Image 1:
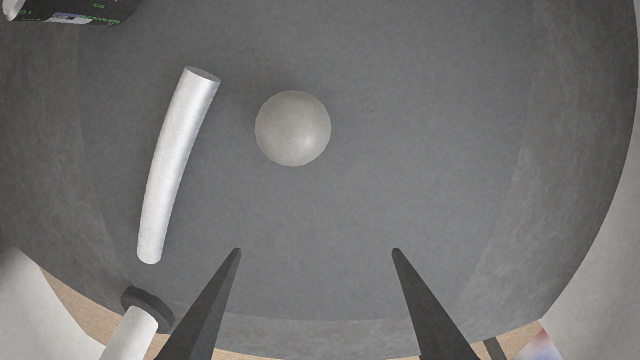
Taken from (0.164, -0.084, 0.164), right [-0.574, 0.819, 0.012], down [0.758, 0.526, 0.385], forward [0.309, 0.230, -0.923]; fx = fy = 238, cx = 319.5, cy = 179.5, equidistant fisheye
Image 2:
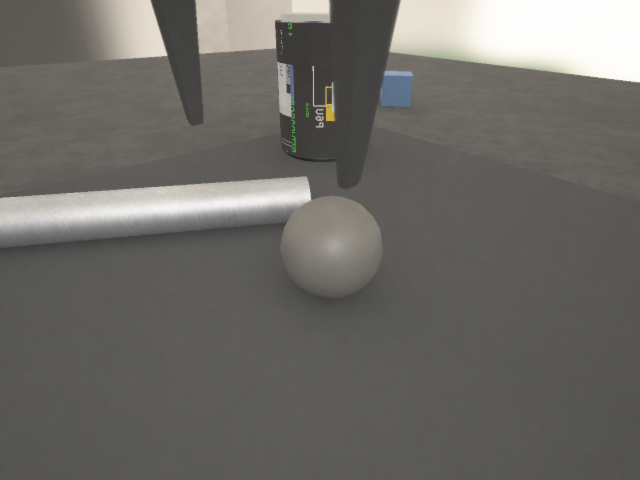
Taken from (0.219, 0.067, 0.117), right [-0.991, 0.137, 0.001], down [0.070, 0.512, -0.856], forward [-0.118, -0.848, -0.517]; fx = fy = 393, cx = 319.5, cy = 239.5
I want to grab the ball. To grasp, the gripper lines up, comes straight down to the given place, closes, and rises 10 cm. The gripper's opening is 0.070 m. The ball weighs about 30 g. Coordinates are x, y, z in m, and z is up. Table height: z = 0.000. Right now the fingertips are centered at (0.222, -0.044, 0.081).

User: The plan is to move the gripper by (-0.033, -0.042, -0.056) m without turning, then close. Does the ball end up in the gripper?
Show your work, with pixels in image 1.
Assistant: Open fingertips: (233, 121) and (350, 119)
Their height above the table: 0.026 m
Way in: clear.
The fingers overlap it by 0.019 m from their tips.
Width at the pads: 0.043 m
Once gripped, the pads press on it about 15° from head-on.
Weight: about 30 g
Center of mass: (292, 128), 0.006 m horizontally from the middle of where it's gripped
The pads can hold that.
Answer: Yes

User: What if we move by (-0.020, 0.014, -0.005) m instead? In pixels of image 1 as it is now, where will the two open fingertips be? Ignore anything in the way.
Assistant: (289, 232) and (435, 228)

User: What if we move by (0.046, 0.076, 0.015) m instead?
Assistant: (319, 359) and (423, 348)

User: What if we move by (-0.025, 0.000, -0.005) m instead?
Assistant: (267, 208) and (425, 207)

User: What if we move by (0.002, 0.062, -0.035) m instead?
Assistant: (338, 262) and (435, 255)

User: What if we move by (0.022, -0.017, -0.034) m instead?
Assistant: (217, 223) and (330, 226)

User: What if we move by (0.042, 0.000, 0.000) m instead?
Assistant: (213, 293) and (337, 300)
